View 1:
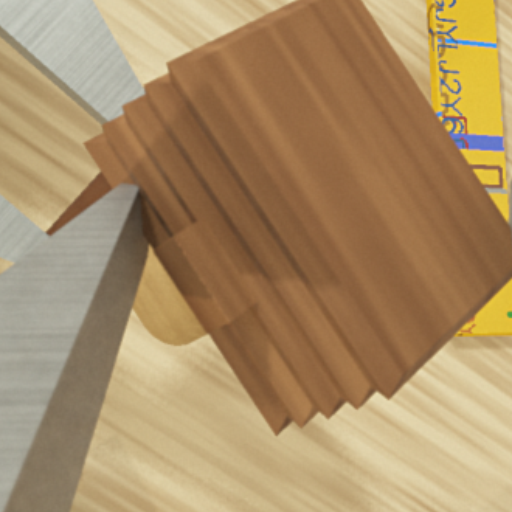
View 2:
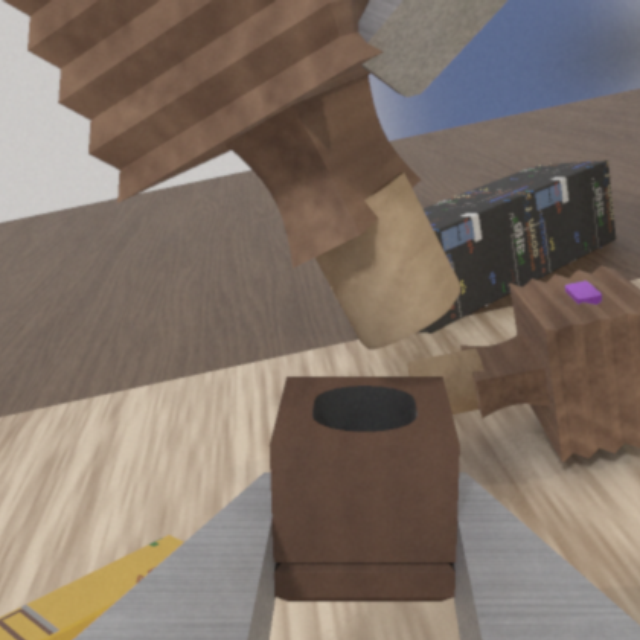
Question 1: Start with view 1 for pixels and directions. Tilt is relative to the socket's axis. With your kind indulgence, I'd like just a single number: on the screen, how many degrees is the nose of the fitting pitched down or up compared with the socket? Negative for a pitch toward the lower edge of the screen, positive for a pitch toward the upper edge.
-19°

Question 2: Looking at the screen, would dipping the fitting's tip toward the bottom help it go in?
No

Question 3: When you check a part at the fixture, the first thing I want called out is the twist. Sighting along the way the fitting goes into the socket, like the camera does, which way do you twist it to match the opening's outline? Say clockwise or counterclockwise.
counterclockwise

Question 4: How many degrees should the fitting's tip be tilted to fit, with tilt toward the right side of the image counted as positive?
20°

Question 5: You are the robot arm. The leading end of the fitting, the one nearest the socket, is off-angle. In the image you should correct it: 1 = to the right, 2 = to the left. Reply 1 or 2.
1

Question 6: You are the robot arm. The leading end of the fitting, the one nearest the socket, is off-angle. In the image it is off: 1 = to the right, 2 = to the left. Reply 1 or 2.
2

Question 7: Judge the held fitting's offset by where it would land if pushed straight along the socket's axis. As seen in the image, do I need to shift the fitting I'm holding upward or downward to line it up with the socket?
upward

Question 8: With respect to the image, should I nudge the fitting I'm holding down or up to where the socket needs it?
up
